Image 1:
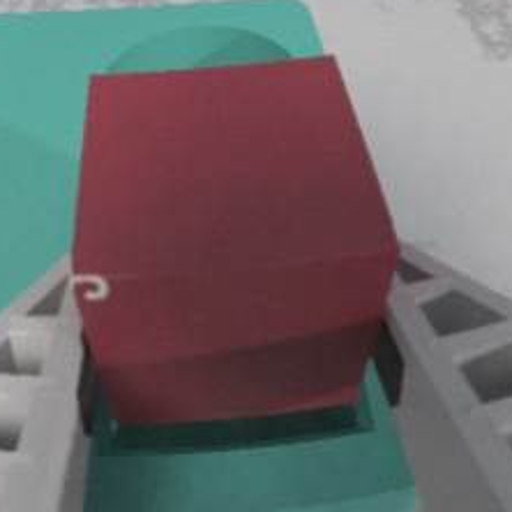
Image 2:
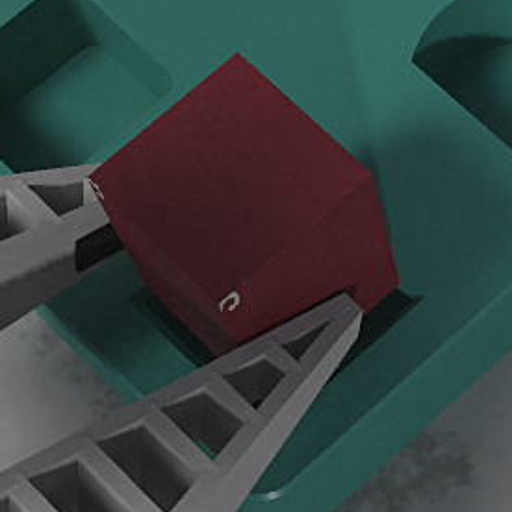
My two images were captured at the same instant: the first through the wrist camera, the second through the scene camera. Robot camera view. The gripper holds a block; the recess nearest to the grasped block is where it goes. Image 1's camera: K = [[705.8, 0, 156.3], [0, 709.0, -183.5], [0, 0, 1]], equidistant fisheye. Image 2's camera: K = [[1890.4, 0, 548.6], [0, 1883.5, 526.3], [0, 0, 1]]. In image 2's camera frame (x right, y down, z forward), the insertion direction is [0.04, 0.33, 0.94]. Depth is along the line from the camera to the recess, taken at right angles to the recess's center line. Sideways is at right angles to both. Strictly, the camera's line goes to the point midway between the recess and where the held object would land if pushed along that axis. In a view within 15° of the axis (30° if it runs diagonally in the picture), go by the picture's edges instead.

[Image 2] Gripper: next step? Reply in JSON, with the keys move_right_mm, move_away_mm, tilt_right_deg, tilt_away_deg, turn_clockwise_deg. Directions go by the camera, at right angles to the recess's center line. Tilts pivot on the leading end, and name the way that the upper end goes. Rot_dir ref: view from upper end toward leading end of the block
{"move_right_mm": -0.3, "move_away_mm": 0.1, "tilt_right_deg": 0, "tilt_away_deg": 0, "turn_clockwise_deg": 0}
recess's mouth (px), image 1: [227, 341]
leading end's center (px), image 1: [227, 324]
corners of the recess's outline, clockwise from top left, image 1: [115, 261], [320, 244], [360, 422], [109, 445]
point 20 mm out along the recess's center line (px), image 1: [225, 282]
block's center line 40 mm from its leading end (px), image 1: [224, 174]
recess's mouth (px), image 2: [276, 297]
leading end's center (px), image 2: [272, 285]
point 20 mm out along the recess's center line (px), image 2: [257, 252]
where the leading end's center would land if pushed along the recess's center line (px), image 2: [277, 297]
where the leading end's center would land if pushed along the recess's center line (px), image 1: [227, 339]
